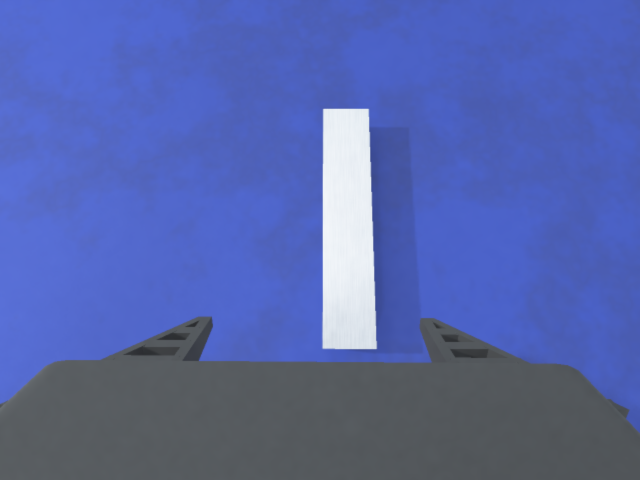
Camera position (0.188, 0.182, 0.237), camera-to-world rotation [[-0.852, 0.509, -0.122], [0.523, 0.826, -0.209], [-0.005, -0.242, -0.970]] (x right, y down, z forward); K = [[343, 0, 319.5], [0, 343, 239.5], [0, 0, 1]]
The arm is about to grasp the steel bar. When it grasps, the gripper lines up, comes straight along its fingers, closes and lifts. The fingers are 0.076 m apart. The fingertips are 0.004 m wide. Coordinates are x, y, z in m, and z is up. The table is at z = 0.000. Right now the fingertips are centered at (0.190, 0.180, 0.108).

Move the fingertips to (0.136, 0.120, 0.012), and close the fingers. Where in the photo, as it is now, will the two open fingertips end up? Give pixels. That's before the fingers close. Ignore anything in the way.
(285, 206) and (394, 206)

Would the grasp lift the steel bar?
Yes
